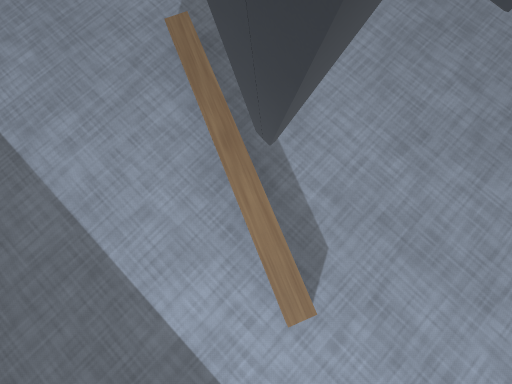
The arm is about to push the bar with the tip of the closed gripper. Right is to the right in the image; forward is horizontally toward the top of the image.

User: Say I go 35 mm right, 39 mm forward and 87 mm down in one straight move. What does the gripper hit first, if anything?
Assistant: The table
